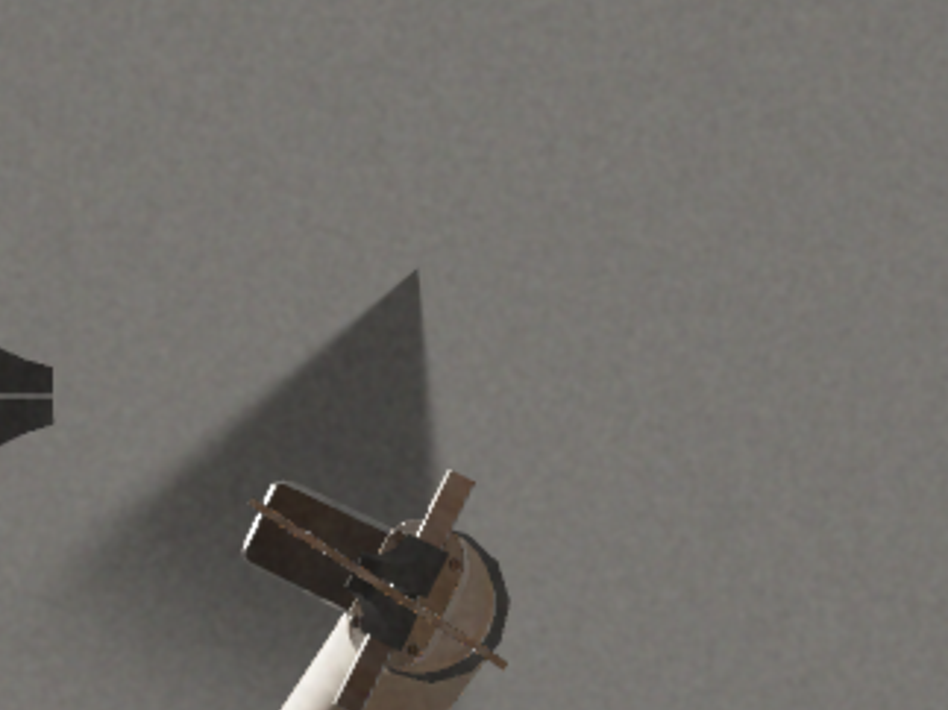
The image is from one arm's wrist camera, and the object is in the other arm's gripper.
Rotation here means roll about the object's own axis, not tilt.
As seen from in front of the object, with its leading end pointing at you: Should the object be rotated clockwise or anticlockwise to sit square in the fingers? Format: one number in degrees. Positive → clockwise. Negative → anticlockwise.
-7
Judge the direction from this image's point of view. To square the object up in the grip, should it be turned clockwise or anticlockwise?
Anticlockwise
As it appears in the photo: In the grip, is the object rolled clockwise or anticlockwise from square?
Clockwise
